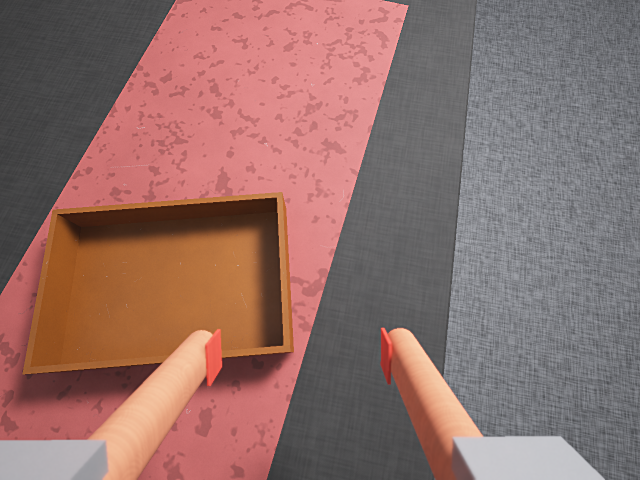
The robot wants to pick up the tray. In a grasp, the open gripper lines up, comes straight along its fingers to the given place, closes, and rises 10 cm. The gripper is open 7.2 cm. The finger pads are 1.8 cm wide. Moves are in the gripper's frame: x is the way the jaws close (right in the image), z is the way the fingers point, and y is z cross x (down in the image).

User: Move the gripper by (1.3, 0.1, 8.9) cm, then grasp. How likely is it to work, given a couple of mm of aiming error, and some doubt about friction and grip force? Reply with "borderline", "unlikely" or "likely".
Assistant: likely

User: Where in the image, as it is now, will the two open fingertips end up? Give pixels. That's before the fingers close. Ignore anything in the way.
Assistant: (276, 296) and (378, 295)
